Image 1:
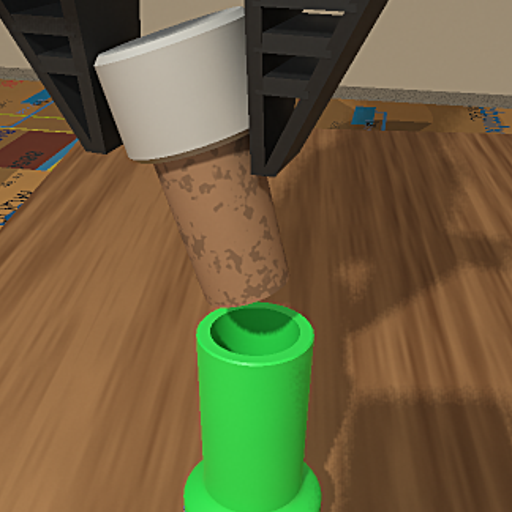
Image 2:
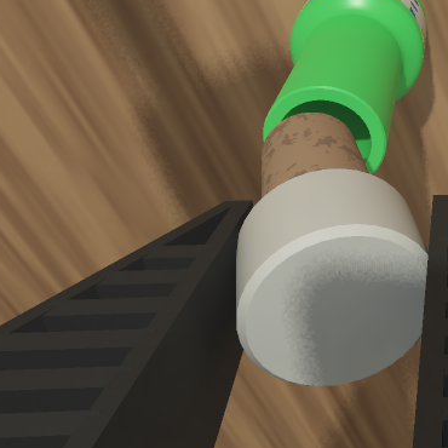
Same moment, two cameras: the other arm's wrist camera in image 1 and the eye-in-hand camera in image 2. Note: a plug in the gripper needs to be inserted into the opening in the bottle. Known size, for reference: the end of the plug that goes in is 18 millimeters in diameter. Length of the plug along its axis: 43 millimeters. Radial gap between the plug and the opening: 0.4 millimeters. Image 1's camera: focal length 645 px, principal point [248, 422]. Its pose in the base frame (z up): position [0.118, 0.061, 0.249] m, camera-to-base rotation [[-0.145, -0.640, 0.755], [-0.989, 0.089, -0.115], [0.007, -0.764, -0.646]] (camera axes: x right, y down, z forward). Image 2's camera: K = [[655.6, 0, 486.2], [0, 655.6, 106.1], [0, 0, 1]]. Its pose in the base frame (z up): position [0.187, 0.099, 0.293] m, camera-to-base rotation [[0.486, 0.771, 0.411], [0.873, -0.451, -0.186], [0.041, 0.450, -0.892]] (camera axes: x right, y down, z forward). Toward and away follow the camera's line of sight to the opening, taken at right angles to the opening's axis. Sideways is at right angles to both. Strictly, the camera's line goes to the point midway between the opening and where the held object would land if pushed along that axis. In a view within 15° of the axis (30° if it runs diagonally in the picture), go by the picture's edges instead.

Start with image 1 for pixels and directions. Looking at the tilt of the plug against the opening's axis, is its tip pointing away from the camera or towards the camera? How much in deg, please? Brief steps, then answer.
If it were straight, the plug would be seen about 62° from end-on
It's seen about 67° from end-on
Its rear end leans 67 - 62 = 5° away from the camera, so its tip points towards the camera
=> towards, 5 degrees
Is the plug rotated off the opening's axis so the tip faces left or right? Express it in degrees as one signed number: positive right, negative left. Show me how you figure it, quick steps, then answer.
Tip at [247, 285]
30 mm back along its center line: [196, 122]
If it were straight, that would be at [248, 118]
The difference has a component of 51.8 px left
At about 6.13 px/mm, that's 51.8 / 6.13 = 8.5 mm
Its rear end leans asin(8.5 / 30) = 16° that way, so its tip points right
=> 16
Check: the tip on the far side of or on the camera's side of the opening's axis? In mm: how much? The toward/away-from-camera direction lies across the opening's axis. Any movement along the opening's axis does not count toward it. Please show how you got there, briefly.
Image 1: tip at [247, 285], opening at [255, 330]
Image 2: tip at [310, 154], opening at [324, 141]
Let g be the gap along the axis, d the offset away from image 1's camera, and s the offset to the right in image 1
s ≈ -1.7 mm
In image 1 it looks 8.5 mm out along the axis: 0.85 g + 0.53 d = 8.5
In image 2 it looks -1.7 mm across the axis (right is positive): 0.68 d - 0.73 s = -1.7
Solving: g = 12.7 mm, d = -4.3 mm
=> camera's side, 4.3 mm
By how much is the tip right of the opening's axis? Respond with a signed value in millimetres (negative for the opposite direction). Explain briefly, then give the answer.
Tip at [247, 285], opening at [255, 330]
Gap along the axis ≈ 12.8 mm
Pushed straight in, it lands at [246, 341]
Its miss has a component of 8.4 px left
Scale that way ≈ 4.84 px/mm
Offset = 8.4 / 4.84 = 1.7 mm
=> -1.7
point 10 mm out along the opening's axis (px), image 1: [255, 287]
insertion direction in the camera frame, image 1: [-0.01, 0.76, 0.65]
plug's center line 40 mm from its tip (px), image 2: [340, 296]
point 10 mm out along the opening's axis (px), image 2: [315, 168]
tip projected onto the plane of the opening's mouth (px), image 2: [322, 121]
